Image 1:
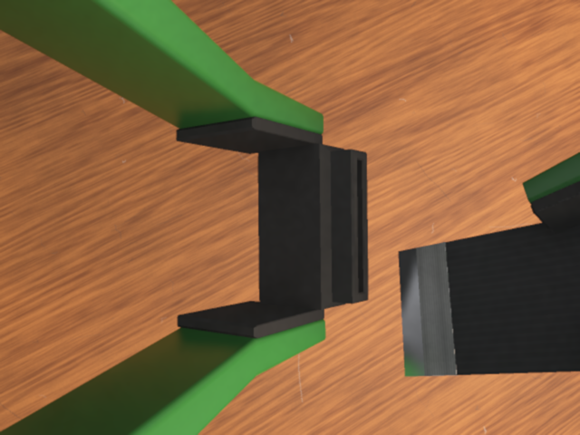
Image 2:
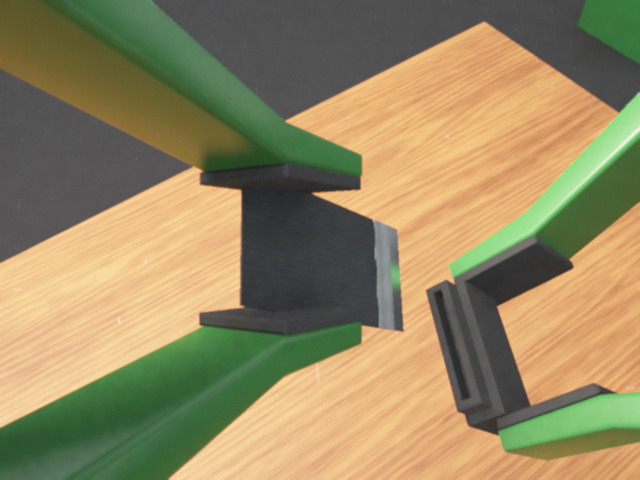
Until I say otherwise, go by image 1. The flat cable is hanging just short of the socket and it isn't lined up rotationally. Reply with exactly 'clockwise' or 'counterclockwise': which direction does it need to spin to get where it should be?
counterclockwise
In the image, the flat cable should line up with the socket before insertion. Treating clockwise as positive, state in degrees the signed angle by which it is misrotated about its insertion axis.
+16.7°
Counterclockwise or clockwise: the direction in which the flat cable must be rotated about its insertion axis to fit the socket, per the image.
counterclockwise
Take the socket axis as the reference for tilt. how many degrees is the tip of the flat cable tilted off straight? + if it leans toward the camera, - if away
-1.8°
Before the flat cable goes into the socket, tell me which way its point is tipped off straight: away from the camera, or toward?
Away
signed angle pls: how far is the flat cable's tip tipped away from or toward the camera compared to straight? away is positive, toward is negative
+1.8°
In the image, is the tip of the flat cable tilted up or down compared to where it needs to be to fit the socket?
down
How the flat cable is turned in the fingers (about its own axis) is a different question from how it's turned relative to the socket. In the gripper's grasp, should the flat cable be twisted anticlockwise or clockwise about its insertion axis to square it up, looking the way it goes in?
Clockwise
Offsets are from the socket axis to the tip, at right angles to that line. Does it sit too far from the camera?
Yes.
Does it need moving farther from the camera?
No.
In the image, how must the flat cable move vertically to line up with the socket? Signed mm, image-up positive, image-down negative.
+16.0 mm
